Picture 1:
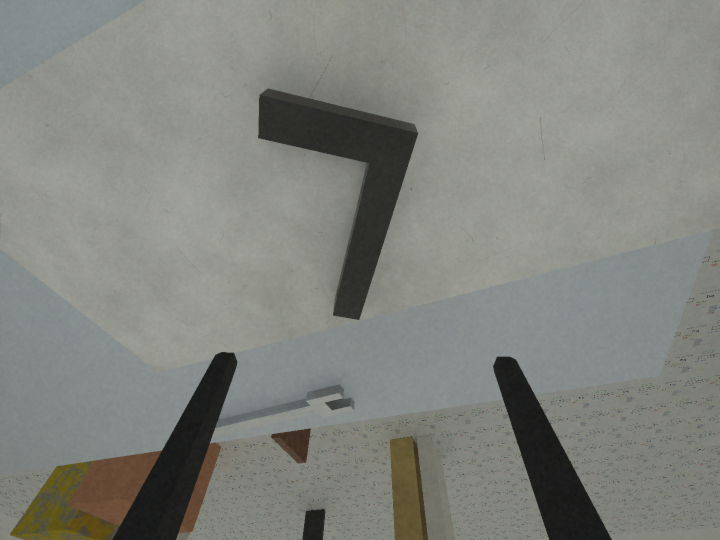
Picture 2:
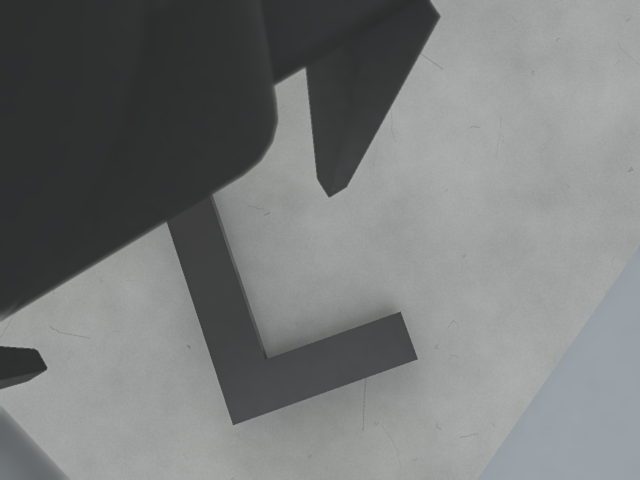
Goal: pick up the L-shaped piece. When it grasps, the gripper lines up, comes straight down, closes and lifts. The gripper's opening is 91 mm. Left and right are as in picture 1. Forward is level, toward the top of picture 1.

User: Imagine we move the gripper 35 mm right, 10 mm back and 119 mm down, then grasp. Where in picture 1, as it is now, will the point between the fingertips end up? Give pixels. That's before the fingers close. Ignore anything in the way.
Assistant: (419, 218)

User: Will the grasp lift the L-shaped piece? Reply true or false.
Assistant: true

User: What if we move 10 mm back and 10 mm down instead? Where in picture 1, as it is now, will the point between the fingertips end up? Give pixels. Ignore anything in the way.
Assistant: (364, 352)

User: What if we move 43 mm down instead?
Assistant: (365, 281)

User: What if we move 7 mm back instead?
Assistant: (364, 371)

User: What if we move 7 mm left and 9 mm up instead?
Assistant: (344, 382)
